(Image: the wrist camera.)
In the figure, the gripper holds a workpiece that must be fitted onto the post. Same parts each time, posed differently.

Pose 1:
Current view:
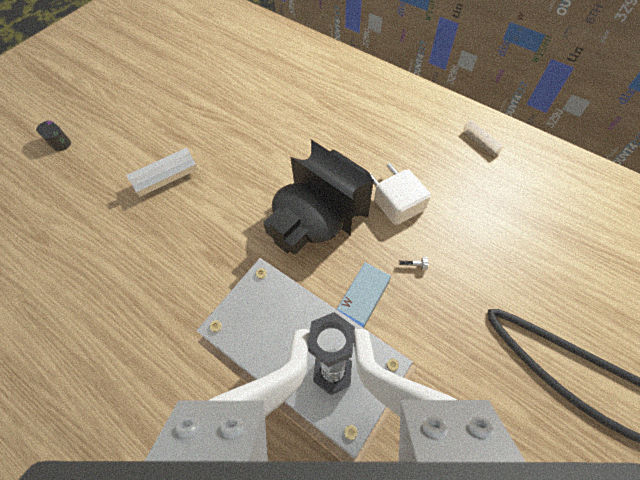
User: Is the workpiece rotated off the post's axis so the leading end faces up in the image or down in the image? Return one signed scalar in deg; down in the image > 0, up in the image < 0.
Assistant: 0
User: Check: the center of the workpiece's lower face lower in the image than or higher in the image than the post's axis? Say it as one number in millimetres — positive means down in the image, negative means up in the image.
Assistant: -3.9
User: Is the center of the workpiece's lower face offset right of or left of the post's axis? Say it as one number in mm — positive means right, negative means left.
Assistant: -0.3
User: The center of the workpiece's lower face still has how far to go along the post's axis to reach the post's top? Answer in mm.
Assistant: Unclear when looking along the axis: probably 5 to 19 mm. A look from the side would settle it.

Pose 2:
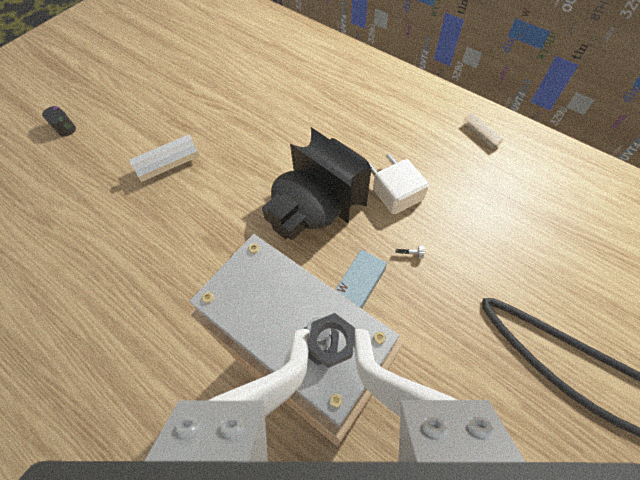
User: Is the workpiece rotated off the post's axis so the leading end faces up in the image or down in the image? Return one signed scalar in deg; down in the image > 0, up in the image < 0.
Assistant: -2
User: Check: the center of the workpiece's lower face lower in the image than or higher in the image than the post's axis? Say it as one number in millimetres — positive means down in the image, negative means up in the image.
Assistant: 5.9
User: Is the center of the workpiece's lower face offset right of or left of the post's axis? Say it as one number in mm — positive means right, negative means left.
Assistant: 3.9
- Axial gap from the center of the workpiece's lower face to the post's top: 5.1 mm

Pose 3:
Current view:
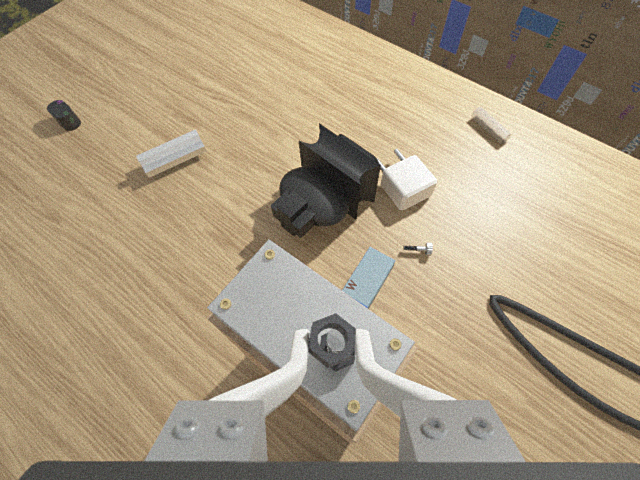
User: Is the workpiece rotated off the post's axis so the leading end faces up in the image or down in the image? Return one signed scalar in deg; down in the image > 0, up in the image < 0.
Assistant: 0
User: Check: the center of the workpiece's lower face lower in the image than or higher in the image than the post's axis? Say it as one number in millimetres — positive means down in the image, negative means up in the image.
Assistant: 3.4
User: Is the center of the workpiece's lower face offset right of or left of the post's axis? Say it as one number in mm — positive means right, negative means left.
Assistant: -2.6
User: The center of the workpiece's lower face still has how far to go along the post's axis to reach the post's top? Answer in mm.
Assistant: Unclear when looking along the axis: probably 7 to 22 mm. A look from the side would settle it.

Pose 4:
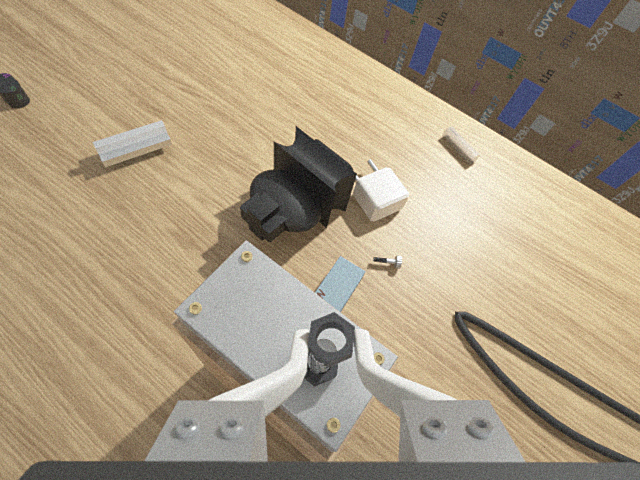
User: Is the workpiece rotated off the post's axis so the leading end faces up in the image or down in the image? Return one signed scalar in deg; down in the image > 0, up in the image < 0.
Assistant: 1
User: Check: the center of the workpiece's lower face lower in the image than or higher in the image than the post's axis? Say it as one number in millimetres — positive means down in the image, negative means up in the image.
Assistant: -2.3
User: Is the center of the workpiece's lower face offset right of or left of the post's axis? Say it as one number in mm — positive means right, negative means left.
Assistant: 2.1
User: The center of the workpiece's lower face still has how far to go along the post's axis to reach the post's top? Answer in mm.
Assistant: Unclear when looking along the axis: probably 0 to 13 mm. A look from the side would settle it.

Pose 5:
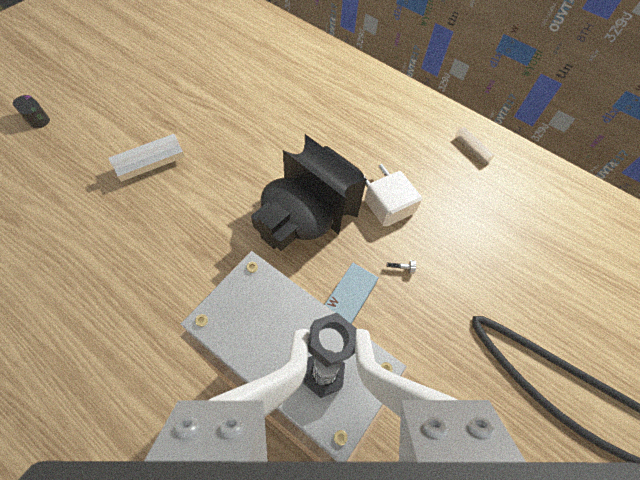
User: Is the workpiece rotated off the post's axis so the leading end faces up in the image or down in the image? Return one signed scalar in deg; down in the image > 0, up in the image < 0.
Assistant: 0
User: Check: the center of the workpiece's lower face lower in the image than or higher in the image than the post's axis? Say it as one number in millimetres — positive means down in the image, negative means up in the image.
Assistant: -5.7
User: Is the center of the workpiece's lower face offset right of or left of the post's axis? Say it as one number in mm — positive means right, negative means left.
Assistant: 0.5
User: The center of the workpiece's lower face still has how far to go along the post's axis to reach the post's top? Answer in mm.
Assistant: Unclear when looking along the axis: probably 0 to 12 mm. A look from the side would settle it.

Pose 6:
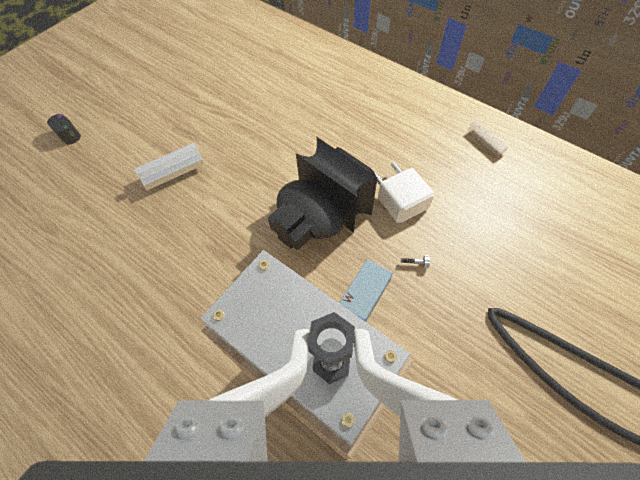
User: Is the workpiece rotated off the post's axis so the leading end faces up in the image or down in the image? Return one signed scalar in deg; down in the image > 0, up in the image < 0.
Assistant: 0
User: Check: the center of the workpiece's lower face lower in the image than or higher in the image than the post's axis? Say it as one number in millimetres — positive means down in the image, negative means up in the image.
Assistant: 0.0
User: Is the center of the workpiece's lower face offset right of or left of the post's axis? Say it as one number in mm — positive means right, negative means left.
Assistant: 0.0
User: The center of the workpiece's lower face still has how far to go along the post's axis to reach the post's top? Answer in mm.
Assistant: Unclear when looking along the axis: probably 7 to 21 mm. A look from the side would settle it.

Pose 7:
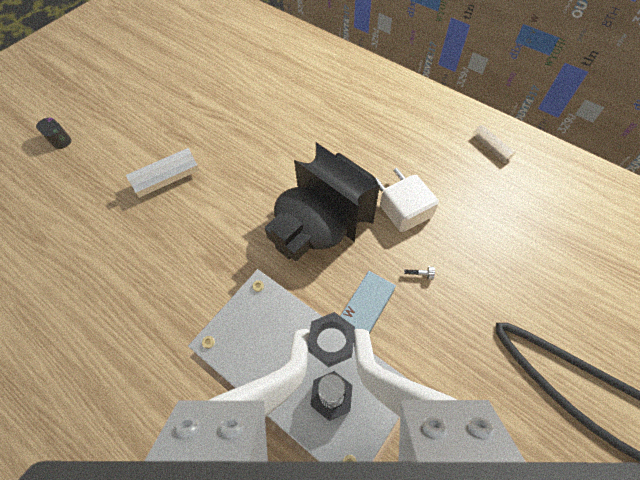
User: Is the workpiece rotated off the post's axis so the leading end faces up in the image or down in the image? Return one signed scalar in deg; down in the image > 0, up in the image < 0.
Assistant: 0
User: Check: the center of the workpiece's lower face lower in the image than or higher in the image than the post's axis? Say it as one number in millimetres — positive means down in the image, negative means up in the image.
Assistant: -12.6
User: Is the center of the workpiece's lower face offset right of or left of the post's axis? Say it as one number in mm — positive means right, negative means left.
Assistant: 0.2
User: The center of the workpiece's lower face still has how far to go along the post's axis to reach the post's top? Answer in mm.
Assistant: Unclear when looking along the axis: probably 0 to 12 mm. A look from the side would settle it.

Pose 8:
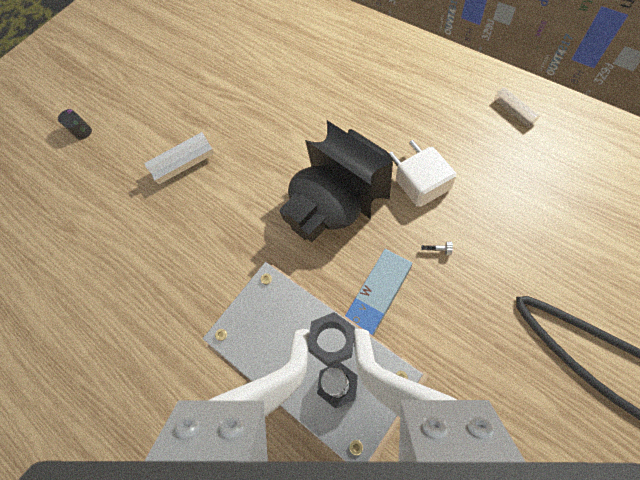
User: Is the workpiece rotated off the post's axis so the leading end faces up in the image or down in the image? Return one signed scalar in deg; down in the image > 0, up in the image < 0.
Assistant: 5
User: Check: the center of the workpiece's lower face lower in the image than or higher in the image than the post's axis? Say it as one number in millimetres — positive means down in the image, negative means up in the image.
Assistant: -10.6
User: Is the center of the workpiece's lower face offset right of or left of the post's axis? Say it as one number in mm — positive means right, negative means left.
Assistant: -0.1
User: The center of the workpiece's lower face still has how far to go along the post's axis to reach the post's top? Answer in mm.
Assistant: Unclear when looking along the axis: probably 2 to 16 mm. A look from the side would settle it.
